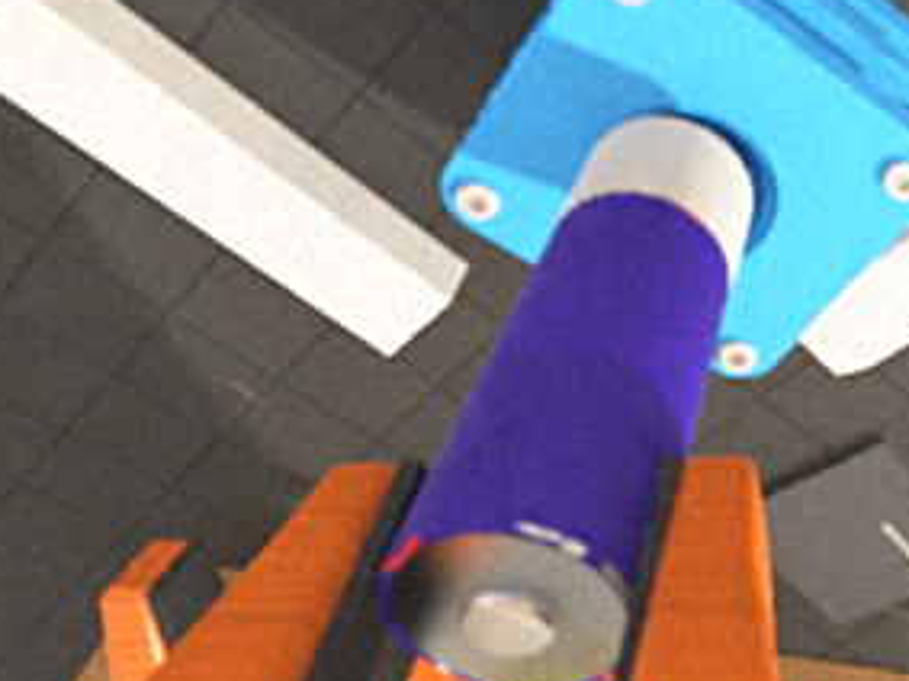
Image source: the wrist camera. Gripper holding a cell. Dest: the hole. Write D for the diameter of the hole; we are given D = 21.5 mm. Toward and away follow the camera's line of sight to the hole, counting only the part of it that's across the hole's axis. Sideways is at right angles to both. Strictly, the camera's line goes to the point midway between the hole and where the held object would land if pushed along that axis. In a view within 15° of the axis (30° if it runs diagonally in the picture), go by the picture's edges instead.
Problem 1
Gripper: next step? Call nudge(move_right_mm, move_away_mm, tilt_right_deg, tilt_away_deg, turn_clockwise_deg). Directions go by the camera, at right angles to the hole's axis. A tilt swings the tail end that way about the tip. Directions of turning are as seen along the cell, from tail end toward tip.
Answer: nudge(1.8, 3.9, 1, 2, 0)
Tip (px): [669, 191]
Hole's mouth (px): [684, 191]
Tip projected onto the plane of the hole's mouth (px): [678, 163]
